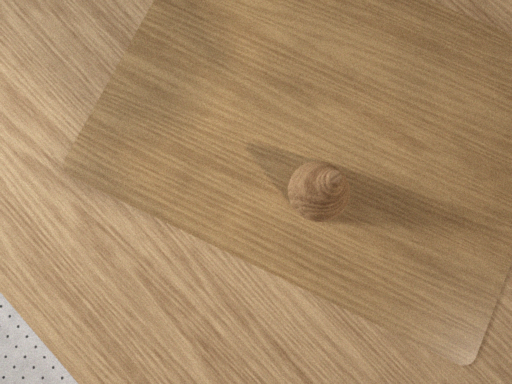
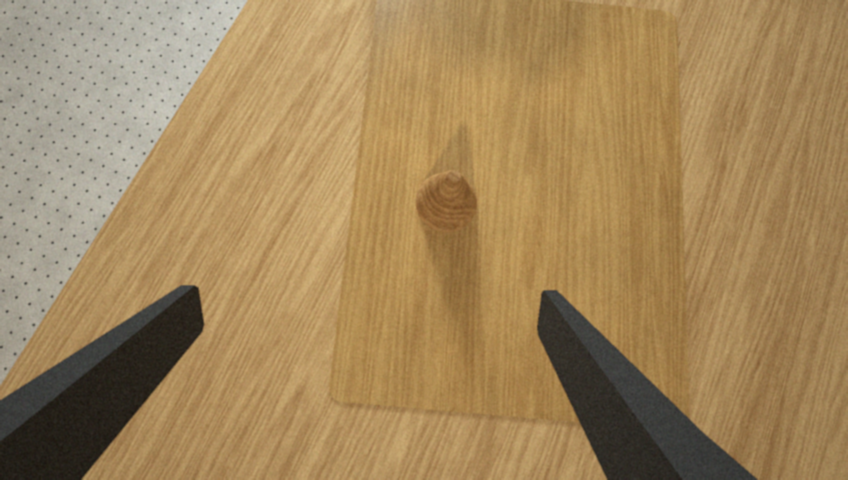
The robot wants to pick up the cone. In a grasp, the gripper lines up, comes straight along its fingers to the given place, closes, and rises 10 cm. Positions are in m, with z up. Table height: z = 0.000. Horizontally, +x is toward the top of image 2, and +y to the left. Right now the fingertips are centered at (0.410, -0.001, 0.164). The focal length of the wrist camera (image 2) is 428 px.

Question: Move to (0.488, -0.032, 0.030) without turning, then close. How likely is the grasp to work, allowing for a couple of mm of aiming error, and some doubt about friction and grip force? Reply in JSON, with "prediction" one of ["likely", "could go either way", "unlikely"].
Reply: {"prediction": "likely"}

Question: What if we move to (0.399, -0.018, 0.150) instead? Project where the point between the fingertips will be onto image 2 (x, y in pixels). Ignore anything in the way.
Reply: (433, 345)

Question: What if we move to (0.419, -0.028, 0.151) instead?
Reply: (463, 281)
